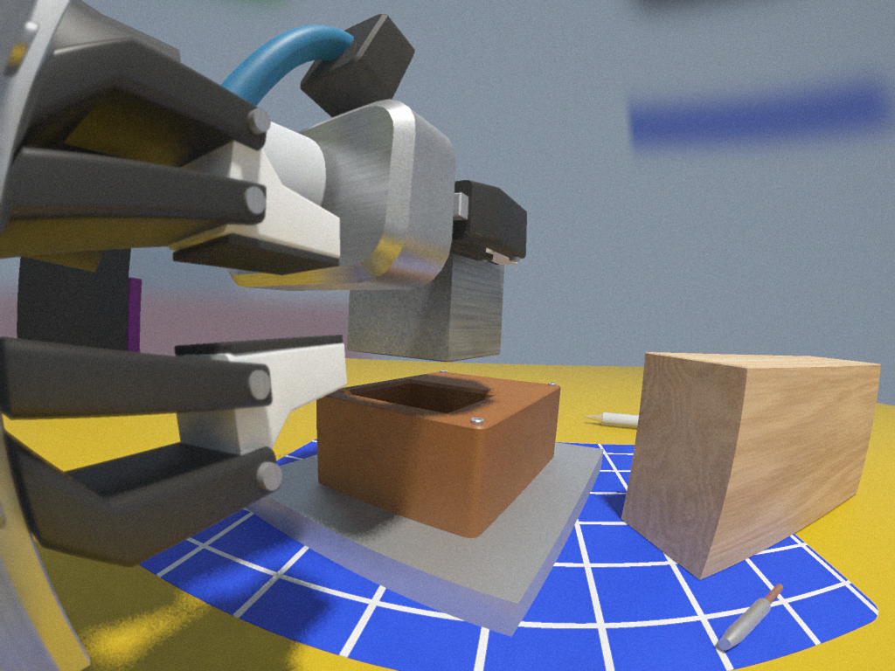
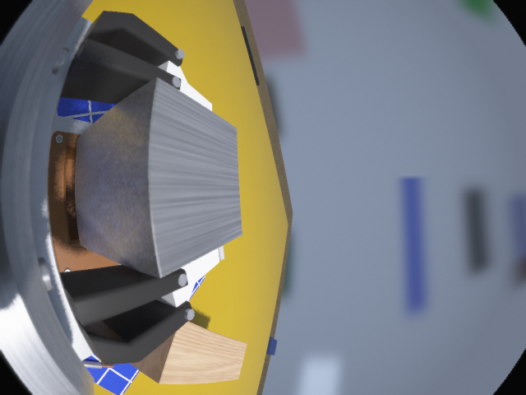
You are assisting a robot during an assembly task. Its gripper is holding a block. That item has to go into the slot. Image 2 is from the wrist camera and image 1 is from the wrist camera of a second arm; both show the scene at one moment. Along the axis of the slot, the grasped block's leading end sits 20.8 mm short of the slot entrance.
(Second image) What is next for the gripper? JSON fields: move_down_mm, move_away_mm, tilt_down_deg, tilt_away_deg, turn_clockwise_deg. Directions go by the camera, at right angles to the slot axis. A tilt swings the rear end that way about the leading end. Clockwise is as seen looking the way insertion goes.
{"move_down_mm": -0.4, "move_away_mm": 0.4, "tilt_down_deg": 0, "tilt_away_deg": 0, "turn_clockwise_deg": 0}

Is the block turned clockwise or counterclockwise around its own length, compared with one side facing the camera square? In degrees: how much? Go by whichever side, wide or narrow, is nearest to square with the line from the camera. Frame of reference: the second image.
7.1 degrees clockwise
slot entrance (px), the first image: (424, 392)
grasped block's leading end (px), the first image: (426, 352)
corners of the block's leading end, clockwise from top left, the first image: (347, 350), (412, 346), (500, 354), (447, 362)
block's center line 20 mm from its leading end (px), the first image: (428, 313)
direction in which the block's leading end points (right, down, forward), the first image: [-0.05, 1.00, 0.04]
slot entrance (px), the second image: (103, 192)
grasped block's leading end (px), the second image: (115, 190)
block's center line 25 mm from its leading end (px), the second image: (136, 187)
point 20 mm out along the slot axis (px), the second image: (115, 189)
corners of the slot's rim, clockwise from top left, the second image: (68, 145), (134, 154), (137, 228), (71, 241)
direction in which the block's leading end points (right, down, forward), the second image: [-0.95, 0.05, 0.29]
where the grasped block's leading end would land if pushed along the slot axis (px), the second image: (102, 192)
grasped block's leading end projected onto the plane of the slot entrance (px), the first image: (424, 393)
